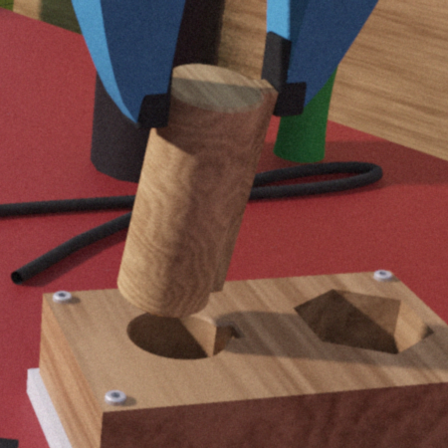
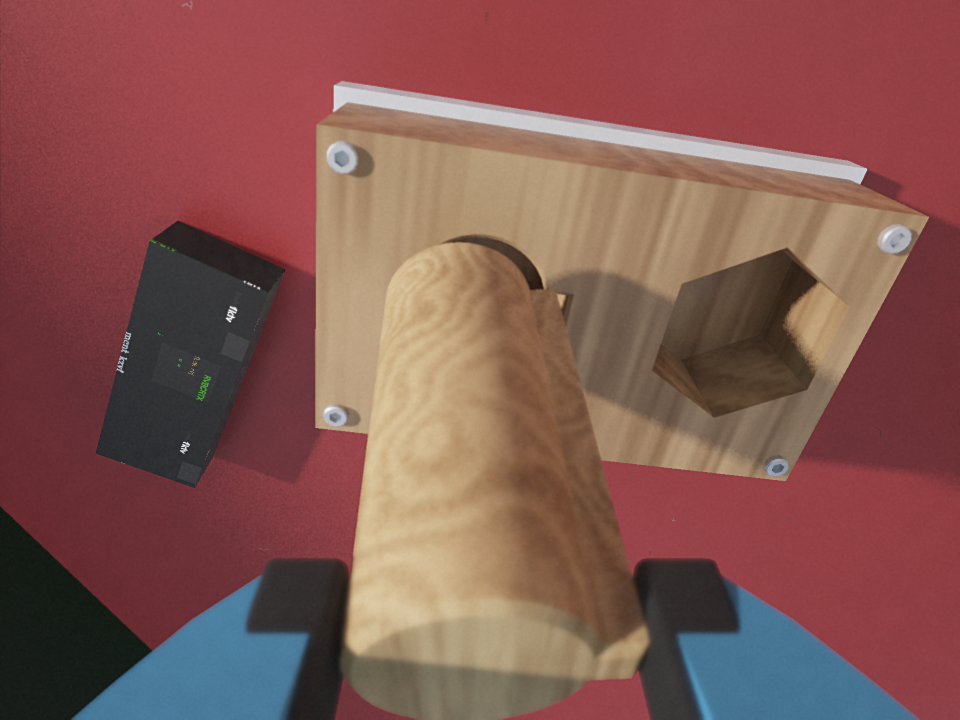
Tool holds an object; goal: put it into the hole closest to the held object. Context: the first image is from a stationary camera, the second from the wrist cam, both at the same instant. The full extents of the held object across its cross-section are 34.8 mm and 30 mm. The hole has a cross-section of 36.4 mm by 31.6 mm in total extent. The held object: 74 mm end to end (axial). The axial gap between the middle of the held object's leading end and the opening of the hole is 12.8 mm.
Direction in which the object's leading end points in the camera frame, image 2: [-0.05, -0.64, 0.77]
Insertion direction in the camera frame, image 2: [0.00, -0.51, 0.86]
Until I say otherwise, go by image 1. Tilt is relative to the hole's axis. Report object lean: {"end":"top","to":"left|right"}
{"end":"top","to":"right"}
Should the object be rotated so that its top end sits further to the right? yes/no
no
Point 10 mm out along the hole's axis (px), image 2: [477, 324]
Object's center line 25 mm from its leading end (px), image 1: [178, 227]
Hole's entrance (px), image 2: [477, 304]
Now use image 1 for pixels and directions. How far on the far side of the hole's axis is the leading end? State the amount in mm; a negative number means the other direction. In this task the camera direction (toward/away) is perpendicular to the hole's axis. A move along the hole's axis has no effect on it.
3.4
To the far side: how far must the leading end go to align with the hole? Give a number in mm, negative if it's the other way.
-3.4
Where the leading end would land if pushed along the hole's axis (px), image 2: [460, 279]
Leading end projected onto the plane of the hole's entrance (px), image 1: [158, 326]
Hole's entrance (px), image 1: [178, 333]
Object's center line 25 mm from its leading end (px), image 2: [461, 384]
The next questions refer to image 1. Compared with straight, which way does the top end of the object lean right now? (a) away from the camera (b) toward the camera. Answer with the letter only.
b
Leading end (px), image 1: [162, 292]
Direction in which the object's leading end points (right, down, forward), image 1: [-0.14, 0.81, 0.57]
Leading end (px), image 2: [458, 303]
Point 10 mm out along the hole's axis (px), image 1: [181, 306]
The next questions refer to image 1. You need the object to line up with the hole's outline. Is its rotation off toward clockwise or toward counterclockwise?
It's off toward counterclockwise.
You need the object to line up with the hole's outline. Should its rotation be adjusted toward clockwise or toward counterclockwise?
It should be adjusted toward clockwise.
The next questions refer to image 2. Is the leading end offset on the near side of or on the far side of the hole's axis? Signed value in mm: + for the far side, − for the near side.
-6.0
